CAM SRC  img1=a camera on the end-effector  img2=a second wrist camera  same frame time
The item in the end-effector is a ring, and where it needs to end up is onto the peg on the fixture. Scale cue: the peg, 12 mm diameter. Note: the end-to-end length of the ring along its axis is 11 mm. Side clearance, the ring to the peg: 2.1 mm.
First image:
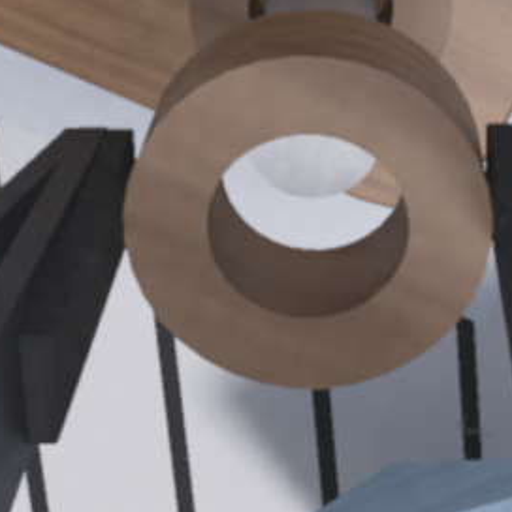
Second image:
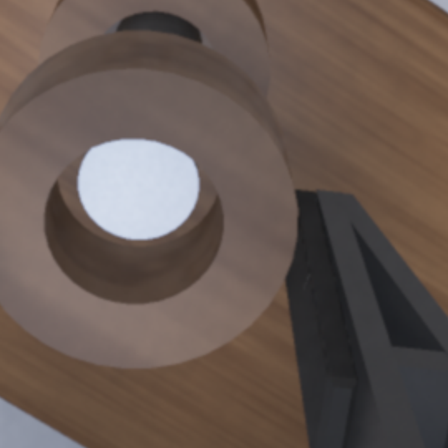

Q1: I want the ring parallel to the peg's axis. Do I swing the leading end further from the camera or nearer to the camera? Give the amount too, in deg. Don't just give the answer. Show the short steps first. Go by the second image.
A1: If it were straight, the ring would be seen about 25° from end-on
It's seen about 25° from end-on
Its tail end leans 25 - 25 = 0°
Answer: 0°
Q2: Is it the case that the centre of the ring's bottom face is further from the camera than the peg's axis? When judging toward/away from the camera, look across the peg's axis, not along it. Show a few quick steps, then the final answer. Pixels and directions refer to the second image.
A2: The second image: leading end at x=139, y=171, peg at x=138, y=184
The first image: leading end at x=314, y=166, peg at x=312, y=136
Let g be the gap along the axis, d the offset away from the second image's camera, and s the offset to the right in the second image
s ≈ -0.1 mm
In the second image it looks -1.2 mm out along the axis: 0.43 g + 0.9 d = -1.2
In the first image it looks 2.5 mm out along the axis: 0.43 g - 0.9 d + 0.06 s = 2.5
Solving: g = 1.5 mm, d = -2.1 mm
Answer: no
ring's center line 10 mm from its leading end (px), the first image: x=308, y=223
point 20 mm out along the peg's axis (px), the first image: x=305, y=255
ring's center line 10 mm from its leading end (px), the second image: x=134, y=219
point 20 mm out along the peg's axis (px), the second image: x=123, y=289
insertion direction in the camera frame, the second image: [0.01, -0.24, 0.97]
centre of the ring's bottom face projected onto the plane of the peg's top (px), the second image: x=140, y=165
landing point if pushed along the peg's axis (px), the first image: x=314, y=158
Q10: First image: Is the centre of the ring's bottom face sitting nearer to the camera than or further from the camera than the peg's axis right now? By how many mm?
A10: further, 2.1 mm
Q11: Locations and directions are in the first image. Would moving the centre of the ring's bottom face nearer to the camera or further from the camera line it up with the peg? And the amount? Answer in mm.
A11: nearer, 2.1 mm
